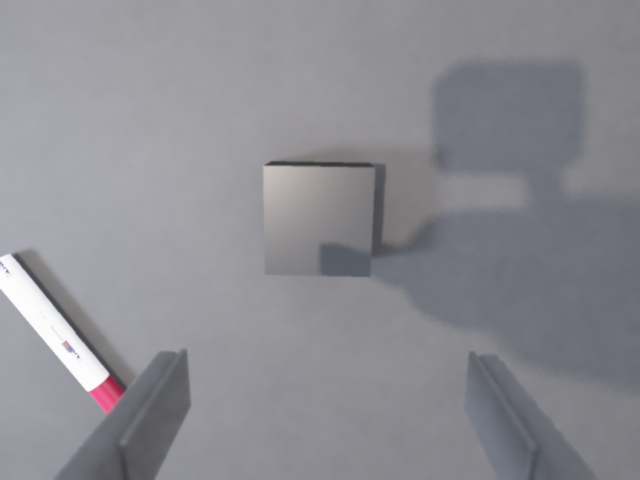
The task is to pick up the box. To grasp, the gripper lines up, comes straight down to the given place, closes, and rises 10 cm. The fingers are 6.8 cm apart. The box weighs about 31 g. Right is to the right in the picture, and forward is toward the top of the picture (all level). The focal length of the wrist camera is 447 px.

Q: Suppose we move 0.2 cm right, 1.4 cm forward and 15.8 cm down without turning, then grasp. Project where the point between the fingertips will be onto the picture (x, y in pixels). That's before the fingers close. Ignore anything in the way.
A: [332, 208]

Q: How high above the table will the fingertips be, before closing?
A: 1.7 cm

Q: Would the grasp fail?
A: Yes

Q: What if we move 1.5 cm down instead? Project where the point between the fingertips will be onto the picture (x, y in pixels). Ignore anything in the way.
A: [327, 350]

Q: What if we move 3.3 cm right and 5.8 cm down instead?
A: [418, 294]
